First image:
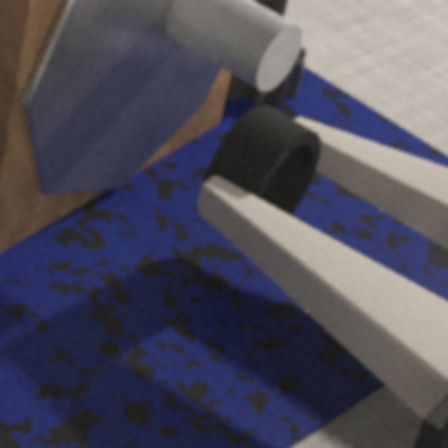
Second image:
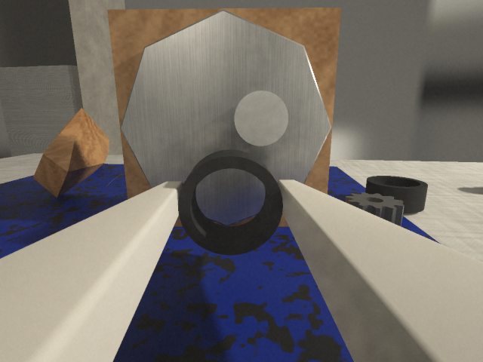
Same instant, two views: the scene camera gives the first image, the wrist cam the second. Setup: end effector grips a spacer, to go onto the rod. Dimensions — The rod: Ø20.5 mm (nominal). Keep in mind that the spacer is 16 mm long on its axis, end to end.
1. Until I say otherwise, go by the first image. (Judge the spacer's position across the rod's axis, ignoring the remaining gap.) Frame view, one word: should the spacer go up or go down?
up

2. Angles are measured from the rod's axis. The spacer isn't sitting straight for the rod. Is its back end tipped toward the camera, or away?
Away

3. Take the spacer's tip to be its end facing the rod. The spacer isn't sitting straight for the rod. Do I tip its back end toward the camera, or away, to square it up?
Toward

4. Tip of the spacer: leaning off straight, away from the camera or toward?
Toward
